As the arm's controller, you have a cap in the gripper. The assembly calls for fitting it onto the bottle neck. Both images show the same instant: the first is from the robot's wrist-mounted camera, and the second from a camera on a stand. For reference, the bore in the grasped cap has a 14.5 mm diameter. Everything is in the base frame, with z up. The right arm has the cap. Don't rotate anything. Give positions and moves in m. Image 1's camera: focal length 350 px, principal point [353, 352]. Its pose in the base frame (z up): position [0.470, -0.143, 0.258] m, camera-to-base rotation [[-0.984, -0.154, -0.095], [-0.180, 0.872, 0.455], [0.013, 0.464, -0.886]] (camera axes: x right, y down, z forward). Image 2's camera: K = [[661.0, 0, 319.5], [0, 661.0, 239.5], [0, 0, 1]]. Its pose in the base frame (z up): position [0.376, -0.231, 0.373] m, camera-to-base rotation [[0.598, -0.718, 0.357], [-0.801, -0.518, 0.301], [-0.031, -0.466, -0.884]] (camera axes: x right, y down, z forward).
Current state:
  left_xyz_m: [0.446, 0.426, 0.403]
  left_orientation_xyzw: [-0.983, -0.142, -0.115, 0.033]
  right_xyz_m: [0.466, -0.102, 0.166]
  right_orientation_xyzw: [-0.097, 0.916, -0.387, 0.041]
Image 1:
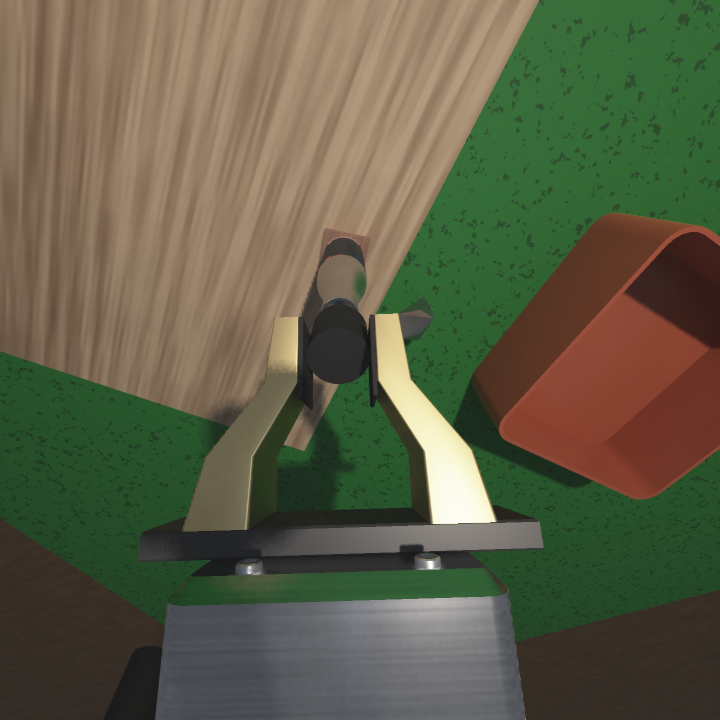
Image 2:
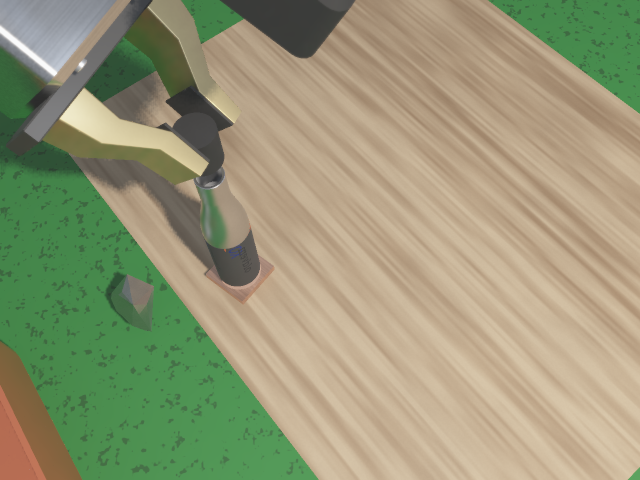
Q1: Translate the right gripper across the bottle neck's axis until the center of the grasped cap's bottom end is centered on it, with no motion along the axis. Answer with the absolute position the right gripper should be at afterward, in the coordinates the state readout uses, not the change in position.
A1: [0.466, -0.102, 0.166]
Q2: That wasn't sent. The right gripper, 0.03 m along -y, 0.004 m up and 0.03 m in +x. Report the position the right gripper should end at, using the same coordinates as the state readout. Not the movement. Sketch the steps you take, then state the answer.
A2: Now at [0.466, -0.102, 0.166]
Move by [0.030, -0.030, 0.004]
x: 0.466 + 0.030 = 0.496
y: -0.102 - 0.030 = -0.132
z: 0.166 + 0.004 = 0.170
Final answer: [0.496, -0.132, 0.170]
